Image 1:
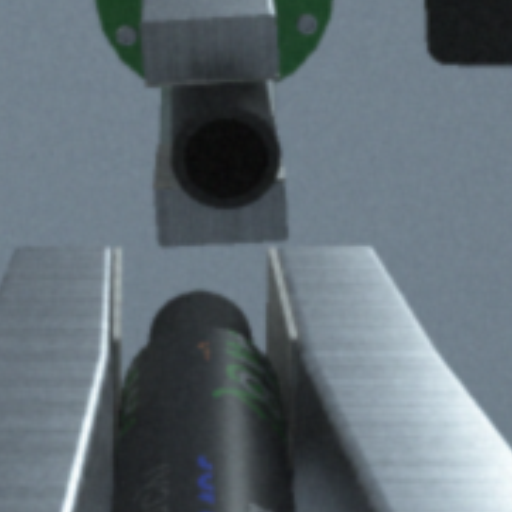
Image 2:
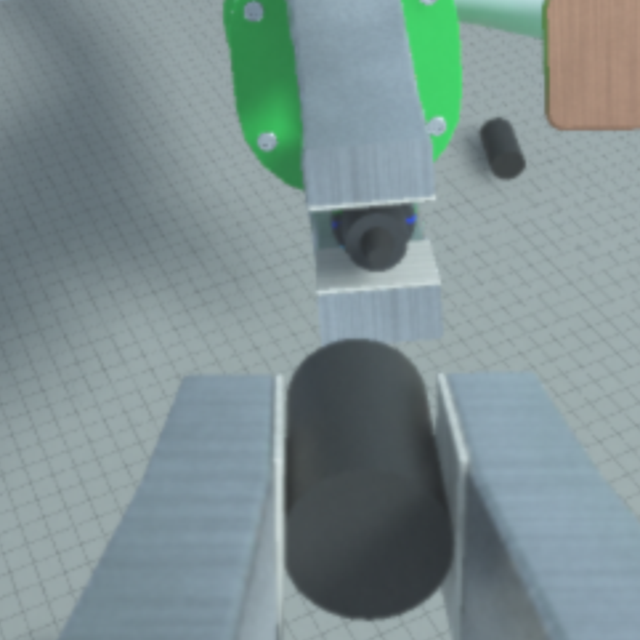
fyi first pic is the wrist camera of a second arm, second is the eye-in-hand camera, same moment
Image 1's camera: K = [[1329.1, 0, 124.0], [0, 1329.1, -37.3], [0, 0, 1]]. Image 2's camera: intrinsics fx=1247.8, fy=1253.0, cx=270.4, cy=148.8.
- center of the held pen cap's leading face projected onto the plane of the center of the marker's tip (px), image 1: (239, 357)
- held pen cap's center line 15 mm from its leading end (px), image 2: (361, 471)
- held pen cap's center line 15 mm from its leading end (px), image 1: (222, 124)
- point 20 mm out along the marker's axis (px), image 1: (198, 224)
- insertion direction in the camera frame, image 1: [-0.05, 0.23, -0.97]
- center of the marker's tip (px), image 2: (379, 258)
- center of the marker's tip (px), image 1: (199, 304)
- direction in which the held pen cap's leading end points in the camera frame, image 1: [-0.04, 0.22, -0.97]
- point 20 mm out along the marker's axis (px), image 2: (388, 307)
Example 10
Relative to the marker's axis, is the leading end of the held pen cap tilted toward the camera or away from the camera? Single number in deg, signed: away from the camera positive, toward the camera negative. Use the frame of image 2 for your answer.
-0.7
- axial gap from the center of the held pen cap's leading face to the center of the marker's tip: 56.4 mm
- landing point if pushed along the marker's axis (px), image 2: (340, 235)
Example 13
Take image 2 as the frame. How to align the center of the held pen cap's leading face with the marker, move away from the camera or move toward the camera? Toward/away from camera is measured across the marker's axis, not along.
away
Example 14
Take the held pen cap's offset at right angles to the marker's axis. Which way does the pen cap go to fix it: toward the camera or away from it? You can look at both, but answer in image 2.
Away from the camera, 4.6 mm.
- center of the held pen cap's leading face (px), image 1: (226, 158)
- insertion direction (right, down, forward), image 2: [0.02, -0.27, 0.96]
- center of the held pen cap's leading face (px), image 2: (356, 401)
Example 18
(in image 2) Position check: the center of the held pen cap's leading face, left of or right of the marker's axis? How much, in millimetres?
left, 5.8 mm
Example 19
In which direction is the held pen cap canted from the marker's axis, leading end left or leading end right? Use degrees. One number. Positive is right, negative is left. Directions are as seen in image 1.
0.7
